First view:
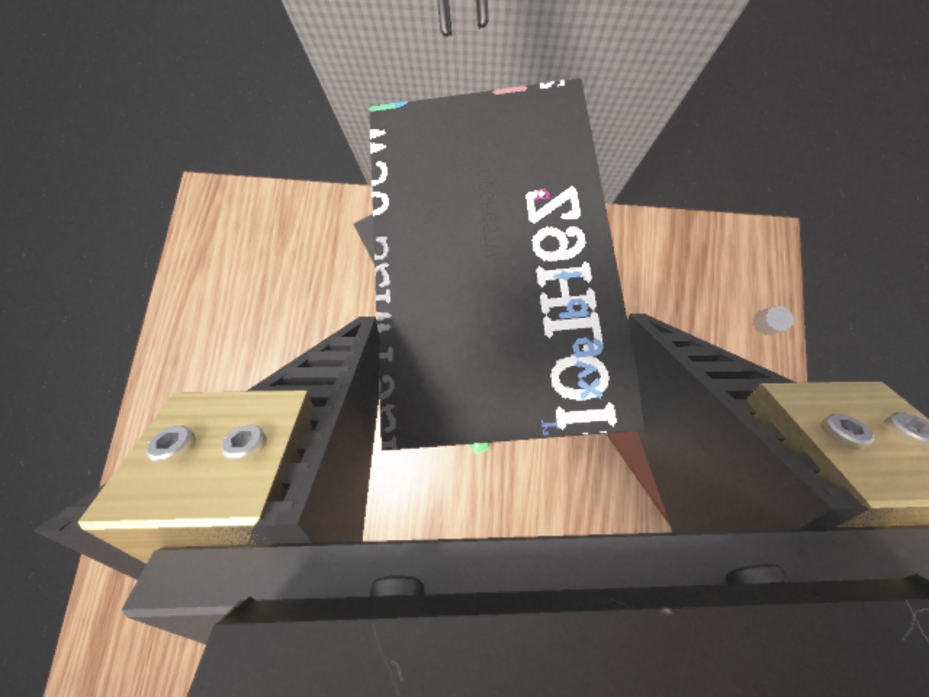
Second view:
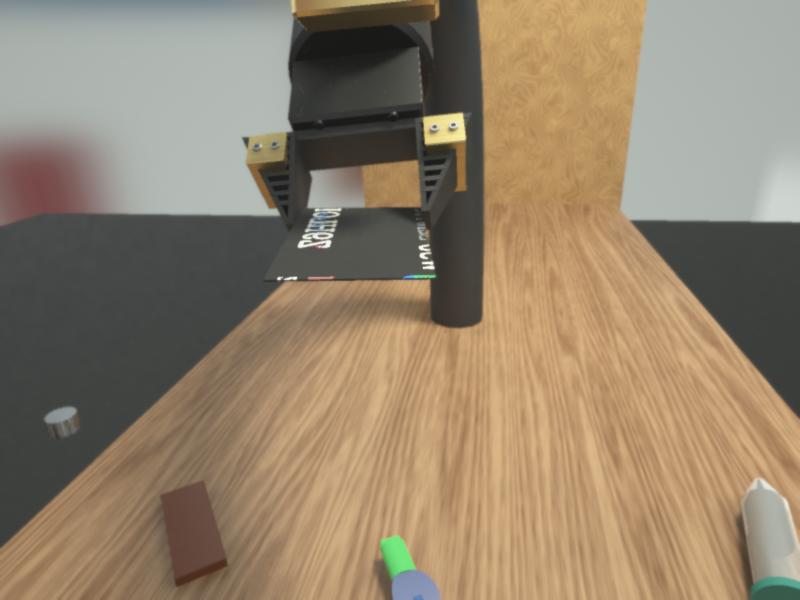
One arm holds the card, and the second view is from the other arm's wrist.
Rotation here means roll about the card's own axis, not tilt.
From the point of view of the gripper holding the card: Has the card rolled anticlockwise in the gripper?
Yes
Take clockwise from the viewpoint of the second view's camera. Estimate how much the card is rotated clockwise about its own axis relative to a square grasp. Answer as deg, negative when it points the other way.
6
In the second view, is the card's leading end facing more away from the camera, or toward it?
Toward
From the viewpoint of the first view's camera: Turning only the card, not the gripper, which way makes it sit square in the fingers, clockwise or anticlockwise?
Clockwise
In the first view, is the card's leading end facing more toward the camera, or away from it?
Away
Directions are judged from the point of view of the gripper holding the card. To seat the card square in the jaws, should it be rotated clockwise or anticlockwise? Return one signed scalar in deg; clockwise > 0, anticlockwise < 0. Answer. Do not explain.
6
